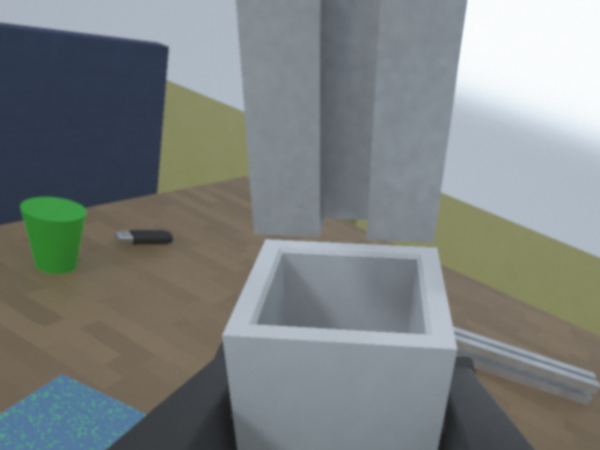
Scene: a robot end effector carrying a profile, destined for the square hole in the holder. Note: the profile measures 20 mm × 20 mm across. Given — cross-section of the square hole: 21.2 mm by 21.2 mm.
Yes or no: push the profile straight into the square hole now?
Yes. It's lined up and straight, so push it straight in.

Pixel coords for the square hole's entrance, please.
(345, 285)

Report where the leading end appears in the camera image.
(348, 205)

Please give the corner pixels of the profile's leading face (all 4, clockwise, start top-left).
(282, 178), (422, 183), (433, 242), (254, 233)

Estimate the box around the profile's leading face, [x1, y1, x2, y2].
[254, 178, 433, 242]

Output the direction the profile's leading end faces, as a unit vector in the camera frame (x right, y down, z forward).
[-0.01, 0.81, 0.59]

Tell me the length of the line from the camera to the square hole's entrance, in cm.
7.2 cm

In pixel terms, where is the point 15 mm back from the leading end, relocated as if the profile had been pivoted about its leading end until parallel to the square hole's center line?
(352, 73)

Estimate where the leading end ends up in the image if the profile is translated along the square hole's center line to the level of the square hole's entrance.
(345, 285)
